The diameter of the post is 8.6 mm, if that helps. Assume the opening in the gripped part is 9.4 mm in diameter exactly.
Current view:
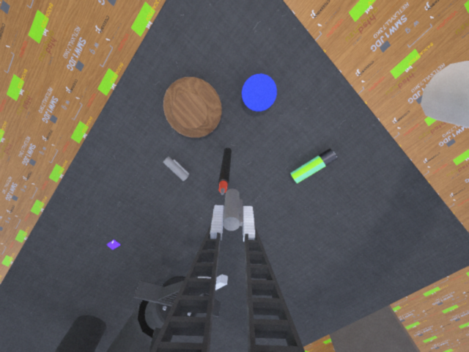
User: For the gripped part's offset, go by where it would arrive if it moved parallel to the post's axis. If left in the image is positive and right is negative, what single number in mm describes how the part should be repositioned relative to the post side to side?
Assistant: +9.4 mm

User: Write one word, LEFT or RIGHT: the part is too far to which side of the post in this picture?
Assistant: RIGHT

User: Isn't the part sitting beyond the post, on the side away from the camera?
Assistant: No

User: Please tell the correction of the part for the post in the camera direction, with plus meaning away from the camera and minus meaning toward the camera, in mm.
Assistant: +5.4 mm

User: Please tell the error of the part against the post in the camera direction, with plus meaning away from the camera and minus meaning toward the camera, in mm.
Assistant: -5.4 mm
